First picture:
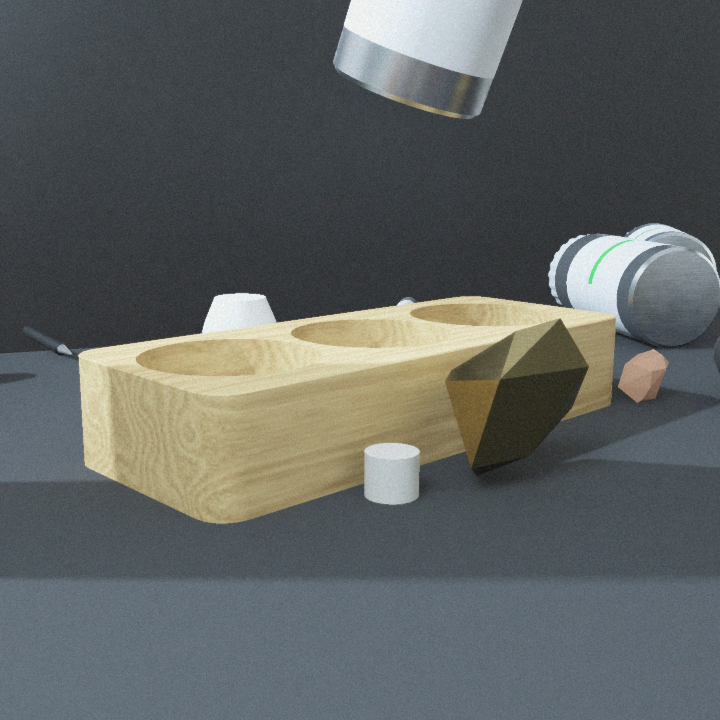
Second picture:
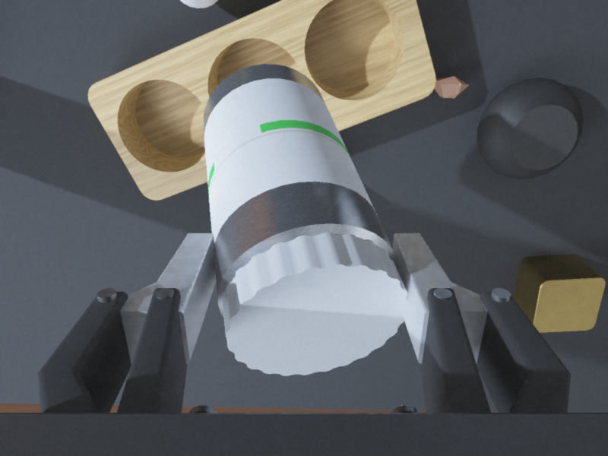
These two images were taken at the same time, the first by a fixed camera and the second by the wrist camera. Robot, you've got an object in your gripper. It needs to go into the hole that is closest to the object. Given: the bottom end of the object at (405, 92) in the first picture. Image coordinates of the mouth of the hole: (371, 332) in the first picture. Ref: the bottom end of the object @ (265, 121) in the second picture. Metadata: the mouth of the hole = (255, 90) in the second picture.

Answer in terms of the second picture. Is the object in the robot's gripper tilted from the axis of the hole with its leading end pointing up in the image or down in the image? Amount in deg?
Up, 19°

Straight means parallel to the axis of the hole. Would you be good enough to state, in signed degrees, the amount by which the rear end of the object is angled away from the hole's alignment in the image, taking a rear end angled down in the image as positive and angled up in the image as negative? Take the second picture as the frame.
+19°

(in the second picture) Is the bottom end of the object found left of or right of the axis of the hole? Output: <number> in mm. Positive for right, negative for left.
+13.2

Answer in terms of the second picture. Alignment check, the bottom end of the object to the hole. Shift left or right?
Left

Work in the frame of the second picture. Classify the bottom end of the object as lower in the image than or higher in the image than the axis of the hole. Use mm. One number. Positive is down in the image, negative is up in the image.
+0.3
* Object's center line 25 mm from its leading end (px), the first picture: (427, 26)
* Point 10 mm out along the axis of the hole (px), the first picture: (371, 307)
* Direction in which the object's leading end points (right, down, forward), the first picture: [-0.31, 0.86, 0.40]
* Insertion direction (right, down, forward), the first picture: [-0.01, 0.98, 0.21]
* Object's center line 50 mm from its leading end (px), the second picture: (282, 185)
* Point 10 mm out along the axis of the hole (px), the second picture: (254, 92)
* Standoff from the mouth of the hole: 91.6 mm
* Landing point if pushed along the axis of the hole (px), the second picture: (275, 90)
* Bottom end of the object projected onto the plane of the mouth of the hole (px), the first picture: (401, 330)

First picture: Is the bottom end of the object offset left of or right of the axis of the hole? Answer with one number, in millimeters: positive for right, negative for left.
+12.2

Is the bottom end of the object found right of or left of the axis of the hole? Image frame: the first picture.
Right

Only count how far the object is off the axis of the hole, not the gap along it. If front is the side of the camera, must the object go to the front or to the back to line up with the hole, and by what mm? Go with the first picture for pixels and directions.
To the front, 5.1 mm.

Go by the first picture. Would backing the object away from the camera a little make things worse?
Yes
